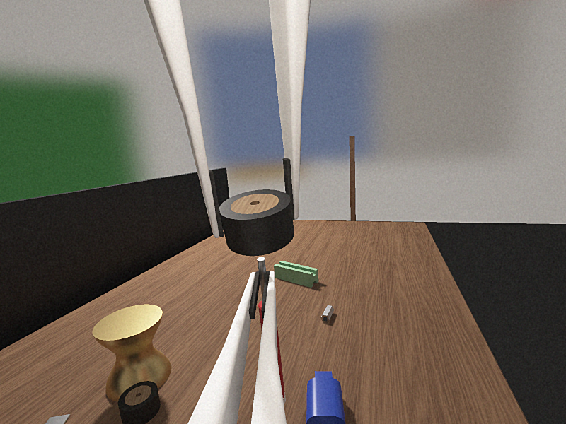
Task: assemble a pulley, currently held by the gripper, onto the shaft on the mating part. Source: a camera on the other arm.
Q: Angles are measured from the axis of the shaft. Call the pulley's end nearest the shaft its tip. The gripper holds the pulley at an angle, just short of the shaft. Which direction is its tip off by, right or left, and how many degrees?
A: Right, 3 degrees
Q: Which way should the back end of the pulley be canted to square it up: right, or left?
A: It should be canted right.
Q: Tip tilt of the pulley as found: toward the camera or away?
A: As found, the tip is tilted 4° away from the camera.
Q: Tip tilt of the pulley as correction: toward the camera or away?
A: As correction, the tip should be tilted 4° toward the camera.
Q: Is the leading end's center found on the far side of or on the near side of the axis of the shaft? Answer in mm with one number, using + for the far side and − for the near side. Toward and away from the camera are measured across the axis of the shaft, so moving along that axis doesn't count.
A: +0.4
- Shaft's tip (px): (260, 258)
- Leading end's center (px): (260, 237)
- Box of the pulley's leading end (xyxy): [227, 221, 294, 256]
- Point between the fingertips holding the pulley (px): (257, 226)
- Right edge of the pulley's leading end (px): (293, 231)
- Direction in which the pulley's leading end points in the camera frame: [0.12, 0.90, 0.43]
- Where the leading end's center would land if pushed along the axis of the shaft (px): (263, 258)
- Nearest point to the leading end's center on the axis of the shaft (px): (258, 238)
